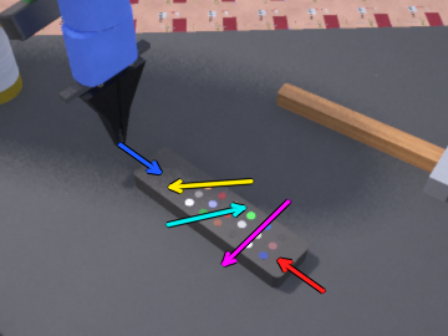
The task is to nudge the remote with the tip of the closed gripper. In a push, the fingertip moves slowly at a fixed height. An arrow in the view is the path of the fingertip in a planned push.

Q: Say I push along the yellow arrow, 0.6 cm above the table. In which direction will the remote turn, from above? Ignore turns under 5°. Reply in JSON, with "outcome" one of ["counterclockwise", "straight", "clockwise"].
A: {"outcome": "counterclockwise"}

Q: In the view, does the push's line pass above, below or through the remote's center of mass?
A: Above it

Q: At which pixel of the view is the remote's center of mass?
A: [216, 212]

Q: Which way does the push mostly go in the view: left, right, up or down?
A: left

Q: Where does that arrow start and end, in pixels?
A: From [251, 181] to [170, 187]
